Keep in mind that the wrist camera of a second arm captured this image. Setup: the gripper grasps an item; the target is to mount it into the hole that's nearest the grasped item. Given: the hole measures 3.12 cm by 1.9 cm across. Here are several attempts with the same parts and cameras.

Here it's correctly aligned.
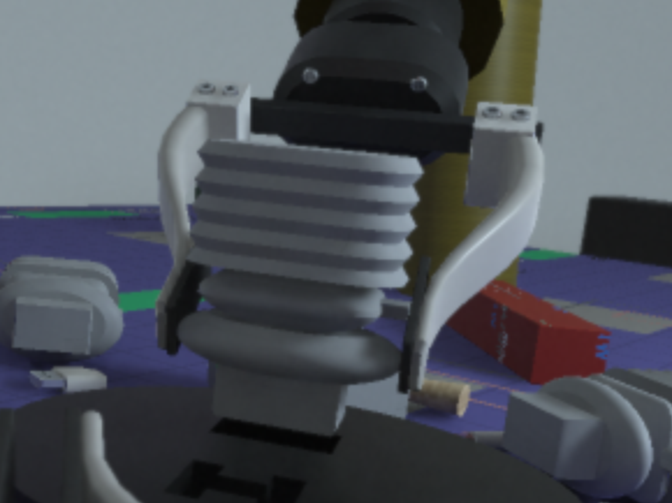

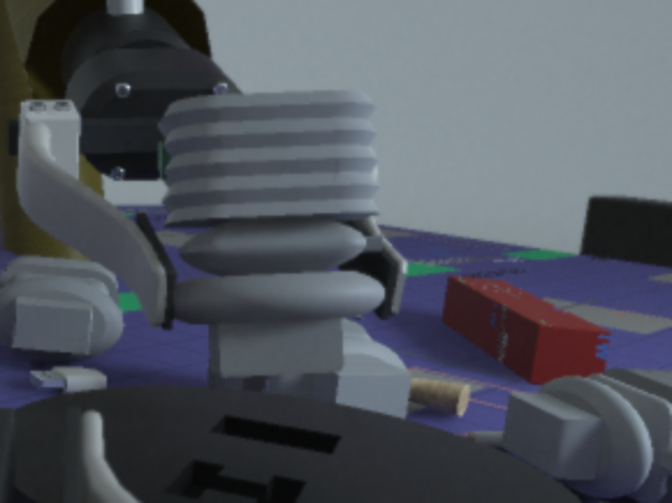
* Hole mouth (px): [276, 433]
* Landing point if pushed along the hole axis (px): [267, 430]
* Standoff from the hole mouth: 15.6 mm

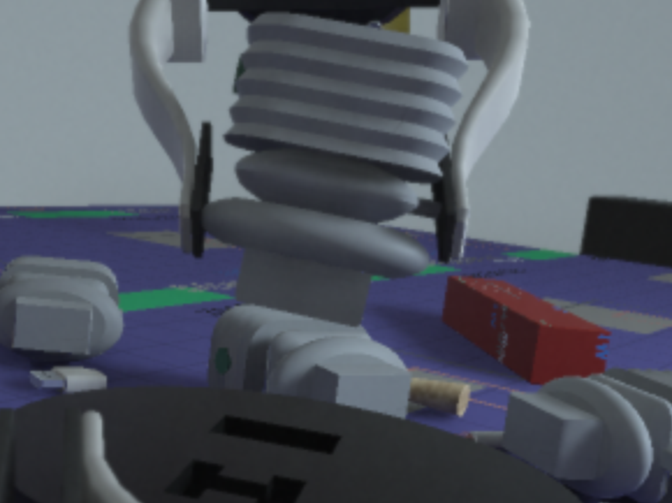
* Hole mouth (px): [276, 433]
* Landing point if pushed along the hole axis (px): [279, 437]
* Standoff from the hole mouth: 32.4 mm

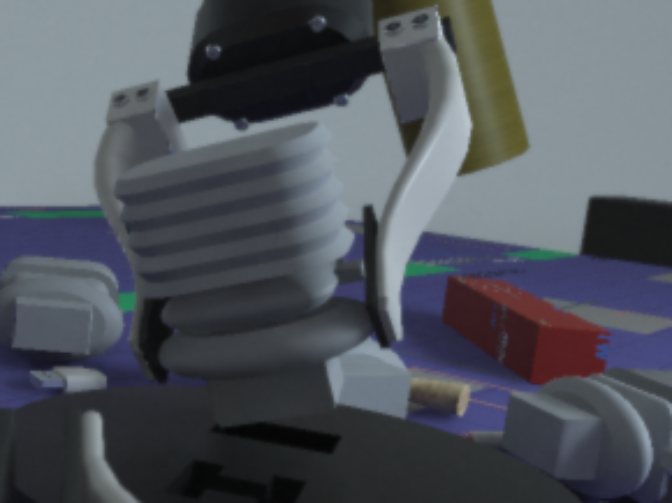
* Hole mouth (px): [276, 433]
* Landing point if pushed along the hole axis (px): [279, 429]
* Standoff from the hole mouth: 6.2 mm

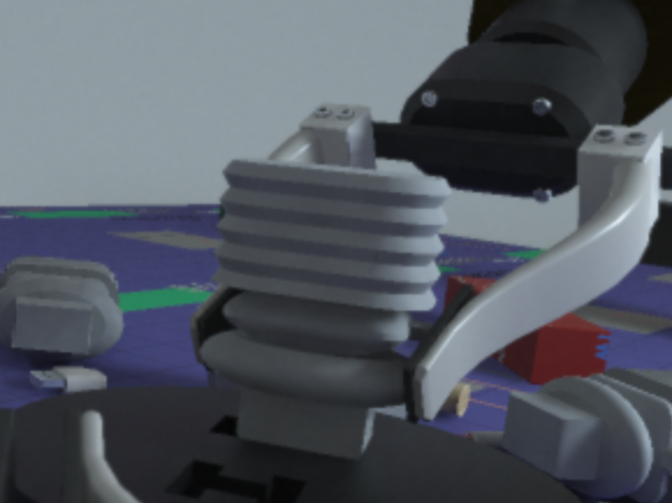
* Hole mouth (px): [276, 433]
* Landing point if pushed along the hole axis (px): [303, 440]
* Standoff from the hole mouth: 0.2 mm

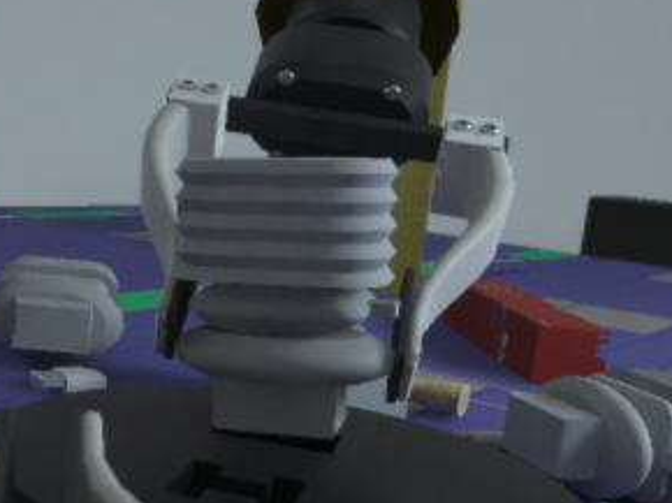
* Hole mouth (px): [276, 433]
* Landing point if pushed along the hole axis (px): [279, 431]
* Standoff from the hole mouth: 1.5 mm
